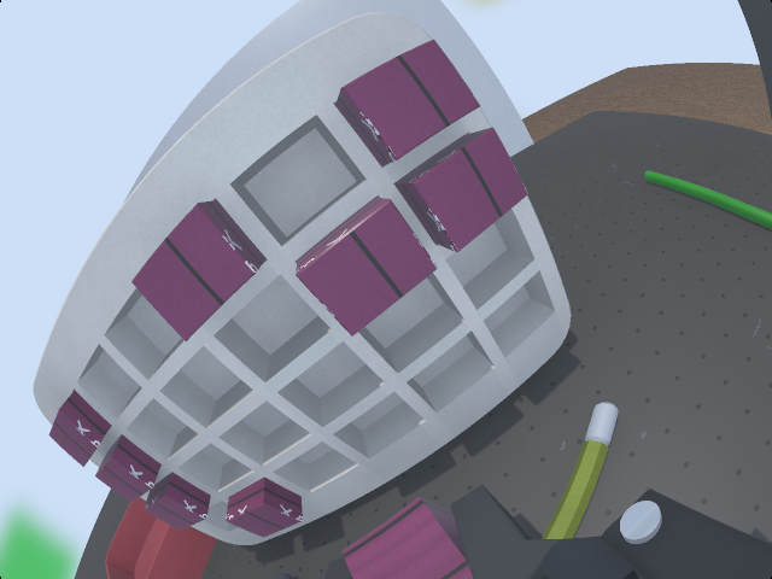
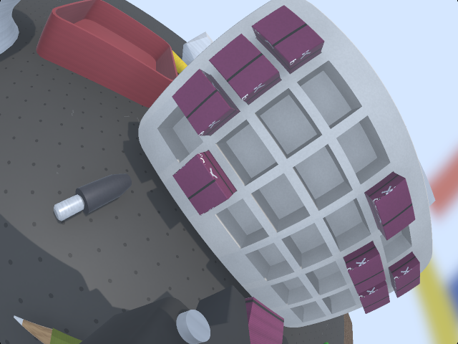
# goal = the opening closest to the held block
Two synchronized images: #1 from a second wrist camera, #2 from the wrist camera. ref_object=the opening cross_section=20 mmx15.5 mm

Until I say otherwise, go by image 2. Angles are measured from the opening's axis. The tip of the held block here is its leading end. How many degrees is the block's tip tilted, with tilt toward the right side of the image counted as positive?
-6°
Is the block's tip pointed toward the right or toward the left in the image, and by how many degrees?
Toward the left, 6°
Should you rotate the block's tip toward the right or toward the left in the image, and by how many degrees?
Toward the right, 6°
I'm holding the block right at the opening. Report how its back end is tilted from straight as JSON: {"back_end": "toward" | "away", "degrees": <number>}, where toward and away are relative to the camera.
{"back_end": "away", "degrees": 8}
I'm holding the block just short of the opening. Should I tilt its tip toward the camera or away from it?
Away from the camera.
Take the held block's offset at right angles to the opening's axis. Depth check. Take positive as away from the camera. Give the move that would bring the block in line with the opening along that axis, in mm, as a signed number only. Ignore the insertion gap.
+3.0
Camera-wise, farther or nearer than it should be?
Nearer
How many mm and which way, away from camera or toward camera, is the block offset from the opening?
3.0 mm toward the camera.
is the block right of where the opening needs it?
no
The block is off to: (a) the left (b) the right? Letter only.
a
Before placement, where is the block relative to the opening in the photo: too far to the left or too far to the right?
It's too far to the left.
